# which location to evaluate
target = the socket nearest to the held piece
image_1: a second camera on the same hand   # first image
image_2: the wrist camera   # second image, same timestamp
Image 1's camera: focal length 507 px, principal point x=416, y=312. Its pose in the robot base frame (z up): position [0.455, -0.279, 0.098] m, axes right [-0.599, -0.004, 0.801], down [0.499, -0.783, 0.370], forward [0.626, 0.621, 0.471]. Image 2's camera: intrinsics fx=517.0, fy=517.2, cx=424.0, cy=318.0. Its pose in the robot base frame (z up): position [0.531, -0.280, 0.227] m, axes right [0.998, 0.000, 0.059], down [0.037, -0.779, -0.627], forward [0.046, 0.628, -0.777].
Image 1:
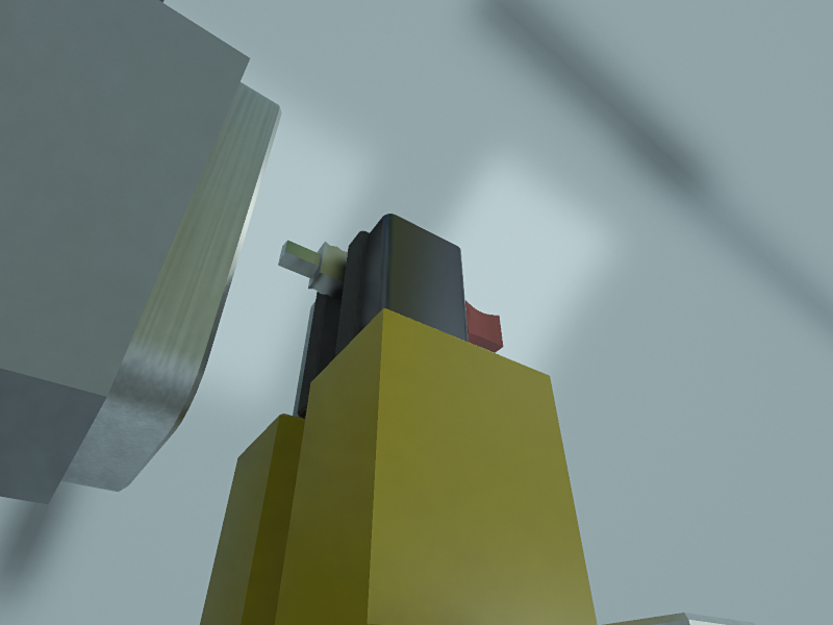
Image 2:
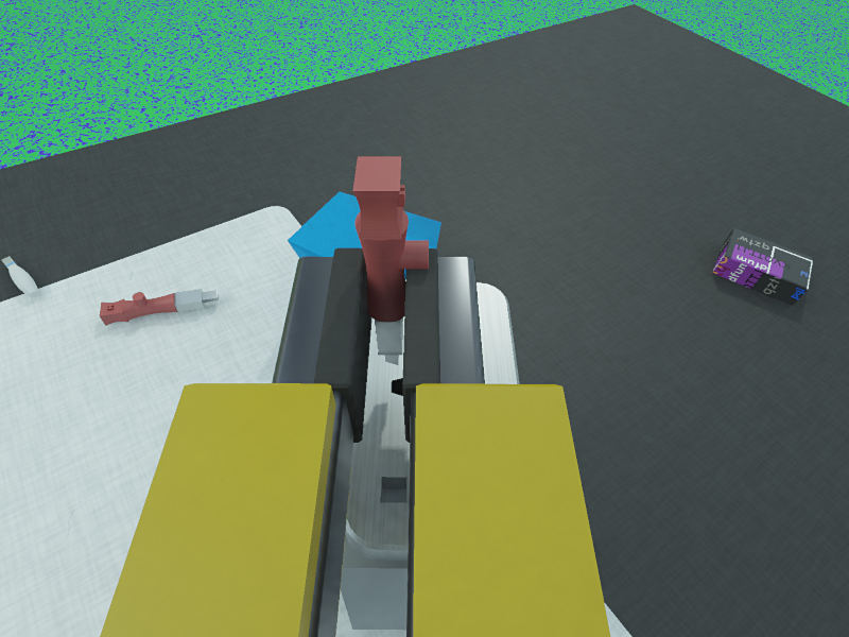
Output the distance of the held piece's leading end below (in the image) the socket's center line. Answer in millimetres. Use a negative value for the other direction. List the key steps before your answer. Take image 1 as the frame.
Tip at x=283, y=250, socket at x=230, y=245
Gap along the axis ≈ 9.5 mm
Pushed straight in, it lands at x=237, y=229
Its miss has a component of 17.2 px toward the top of the picture
Scale that way ≈ 5.2 px/mm
Offset = 17.2 / 5.2 = 3.3 mm
So: -3.3
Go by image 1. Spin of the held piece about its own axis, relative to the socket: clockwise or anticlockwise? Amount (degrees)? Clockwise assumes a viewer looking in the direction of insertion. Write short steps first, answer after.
Across its tip, its midline runs from x=280, y=260 to x=285, y=241
Matched to the socket, that would run from x=280, y=260 to x=285, y=241
So it's rolled about 0°
So: 0°
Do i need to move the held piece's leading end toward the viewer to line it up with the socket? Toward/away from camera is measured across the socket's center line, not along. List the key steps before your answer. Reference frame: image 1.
Image 1: tip at x=283, y=250, socket at x=230, y=245
Image 2: tip at x=392, y=356, socket at x=397, y=386
Let g be the gap along the axis, d the offset away from image 1's camera, and s the offset downward in image 1
s ≈ -3.3 mm
In image 1 it looks 9.3 mm out along the axis: 0.99 g - 0.12 d = 9.3
In image 2 it looks -1.7 mm across the axis (right is positive): 0.72 d + 0.69 s = -1.7
Solving: g = 9.5 mm, d = 0.8 mm
So: yes
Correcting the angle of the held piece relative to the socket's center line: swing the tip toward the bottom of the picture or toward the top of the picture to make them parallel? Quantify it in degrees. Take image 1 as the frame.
up, 2°
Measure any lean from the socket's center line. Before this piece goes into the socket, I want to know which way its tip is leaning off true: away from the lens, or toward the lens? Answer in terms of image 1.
Away from the lens
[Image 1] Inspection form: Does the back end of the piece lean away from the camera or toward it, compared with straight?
The back end leans 2° toward the camera.
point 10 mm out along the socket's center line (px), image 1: x=279, y=267
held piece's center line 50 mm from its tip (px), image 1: x=476, y=332
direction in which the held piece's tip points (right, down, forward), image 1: [-0.83, -0.35, -0.43]
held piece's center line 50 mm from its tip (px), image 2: x=379, y=195
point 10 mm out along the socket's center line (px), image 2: x=398, y=365
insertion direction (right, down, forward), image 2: [-0.06, 0.63, 0.78]
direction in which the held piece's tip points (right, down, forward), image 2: [0.00, 0.62, 0.78]
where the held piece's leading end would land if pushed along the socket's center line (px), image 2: x=391, y=376
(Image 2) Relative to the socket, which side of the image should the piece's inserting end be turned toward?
Left
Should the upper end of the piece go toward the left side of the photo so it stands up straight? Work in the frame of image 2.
No
